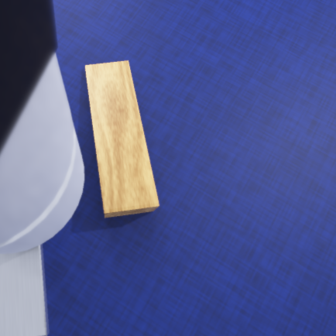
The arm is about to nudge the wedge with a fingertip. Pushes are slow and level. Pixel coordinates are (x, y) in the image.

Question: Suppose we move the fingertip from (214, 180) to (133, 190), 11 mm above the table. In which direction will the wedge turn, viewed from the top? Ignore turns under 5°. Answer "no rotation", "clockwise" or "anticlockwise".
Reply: clockwise
